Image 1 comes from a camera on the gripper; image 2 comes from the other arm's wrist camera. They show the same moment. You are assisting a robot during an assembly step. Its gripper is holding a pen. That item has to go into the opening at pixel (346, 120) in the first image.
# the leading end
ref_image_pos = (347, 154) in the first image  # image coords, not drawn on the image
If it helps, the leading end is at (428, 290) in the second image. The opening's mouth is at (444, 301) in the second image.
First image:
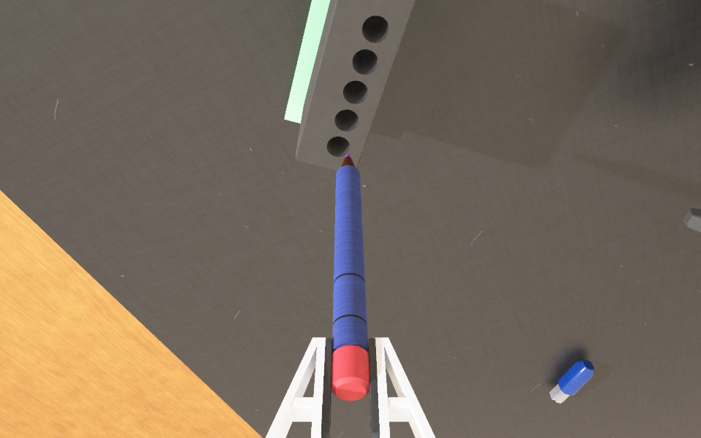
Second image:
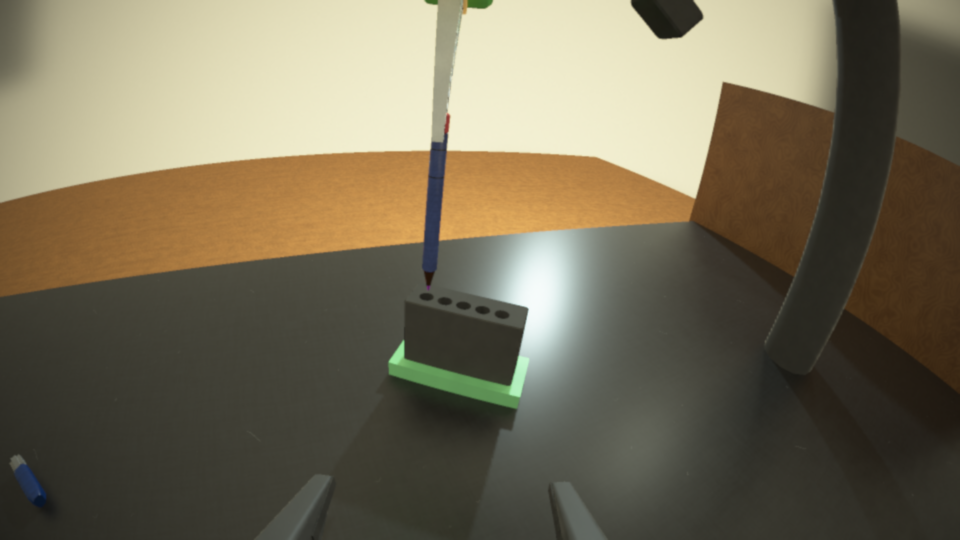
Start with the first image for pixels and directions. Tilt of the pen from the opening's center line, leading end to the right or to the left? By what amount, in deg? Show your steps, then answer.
Leading end at (347, 154)
50 mm back along its center line: (348, 227)
If it were straight, that would be at (347, 227)
The difference has a component of 1.5 px to the right
At about 2.84 px/mm, that's 1.5 / 2.84 = 0.5 mm
Its rear end leans asin(0.5 / 50) = 1° that way, so its leading end points to the left
=> Left, 1 degree
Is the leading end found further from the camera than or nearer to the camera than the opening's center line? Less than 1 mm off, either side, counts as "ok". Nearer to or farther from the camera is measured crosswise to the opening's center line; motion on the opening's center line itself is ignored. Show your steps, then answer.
The first image: leading end at (347, 154), opening at (346, 120)
The second image: leading end at (428, 290), opening at (444, 301)
Let g be the gap along the axis, d the offset away from the first image's camera, and s the offset to the right in the first image
s ≈ 0.7 mm
In the first image it looks 14.1 mm out along the axis: 0.46 g + 0.89 d = 14.1
In the second image it looks 6.2 mm out along the axis: 0.85 g - 0.53 s = 6.2
Solving: g = 7.7 mm, d = 11.8 mm
=> Further
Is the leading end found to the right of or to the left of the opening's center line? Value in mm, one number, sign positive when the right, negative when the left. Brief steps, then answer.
Leading end at (347, 154), opening at (346, 120)
Gap along the axis ≈ 7.8 mm
Pushed straight in, it lands at (347, 145)
Its miss has a component of 1.5 px to the right
Scale that way ≈ 2.31 px/mm
Offset = 1.5 / 2.31 = 0.6 mm
=> +0.6
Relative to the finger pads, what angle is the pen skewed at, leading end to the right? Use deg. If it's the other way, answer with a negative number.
-1
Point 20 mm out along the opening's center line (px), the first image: (346, 144)
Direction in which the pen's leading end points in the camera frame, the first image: [-0.01, -0.61, 0.79]
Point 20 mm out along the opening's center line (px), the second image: (447, 275)
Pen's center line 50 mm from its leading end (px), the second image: (432, 220)
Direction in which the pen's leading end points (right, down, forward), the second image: [-0.12, 0.88, 0.47]
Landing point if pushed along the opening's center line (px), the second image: (427, 300)
